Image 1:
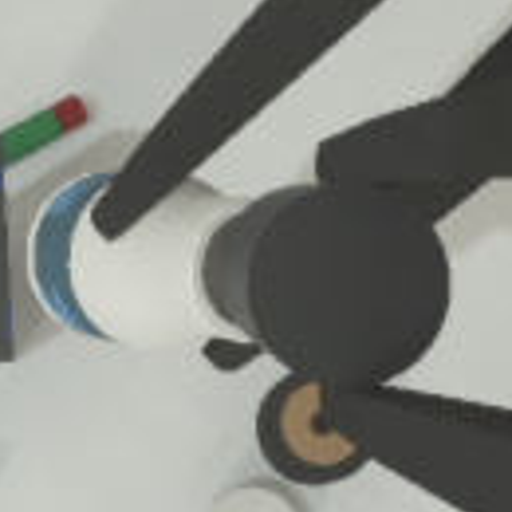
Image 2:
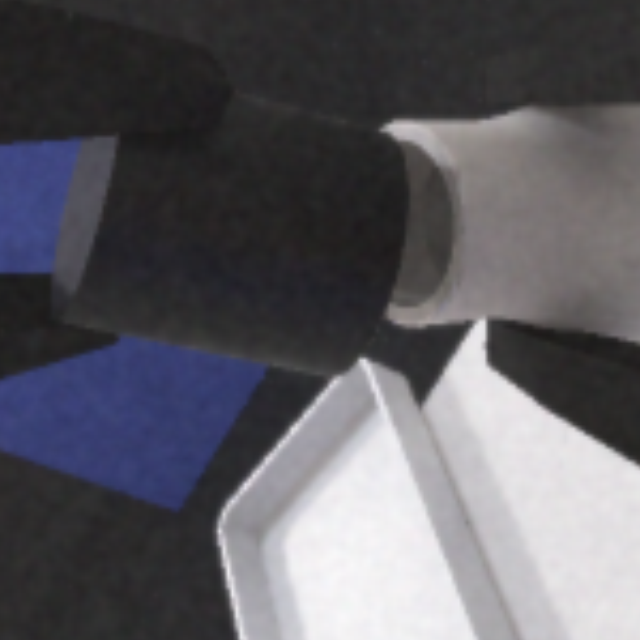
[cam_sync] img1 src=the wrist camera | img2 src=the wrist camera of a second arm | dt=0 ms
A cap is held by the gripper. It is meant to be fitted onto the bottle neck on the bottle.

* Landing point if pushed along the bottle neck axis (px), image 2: (417, 248)
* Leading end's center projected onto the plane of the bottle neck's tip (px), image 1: (276, 268)
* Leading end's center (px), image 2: (356, 253)
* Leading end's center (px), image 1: (304, 271)
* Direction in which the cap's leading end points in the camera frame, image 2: [0.93, 0.24, 0.28]
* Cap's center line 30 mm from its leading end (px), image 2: (95, 192)
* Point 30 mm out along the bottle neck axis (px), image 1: (359, 281)
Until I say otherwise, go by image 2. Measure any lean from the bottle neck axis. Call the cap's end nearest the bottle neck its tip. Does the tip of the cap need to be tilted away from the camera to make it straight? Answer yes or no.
yes
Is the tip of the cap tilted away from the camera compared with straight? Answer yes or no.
no
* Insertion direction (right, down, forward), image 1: [-0.41, 0.01, 0.91]
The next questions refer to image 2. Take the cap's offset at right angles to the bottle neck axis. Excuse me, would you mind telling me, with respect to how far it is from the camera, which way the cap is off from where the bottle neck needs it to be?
Too near the camera
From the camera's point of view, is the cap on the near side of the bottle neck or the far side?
The near side.
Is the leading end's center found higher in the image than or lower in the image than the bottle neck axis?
Lower
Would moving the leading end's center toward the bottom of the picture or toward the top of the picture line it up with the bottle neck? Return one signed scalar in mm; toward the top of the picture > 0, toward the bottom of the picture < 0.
3
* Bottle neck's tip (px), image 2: (400, 223)
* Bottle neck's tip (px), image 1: (254, 270)
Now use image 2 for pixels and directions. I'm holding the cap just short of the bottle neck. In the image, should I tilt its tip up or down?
Up
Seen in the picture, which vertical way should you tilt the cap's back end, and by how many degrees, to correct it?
Down, 16°
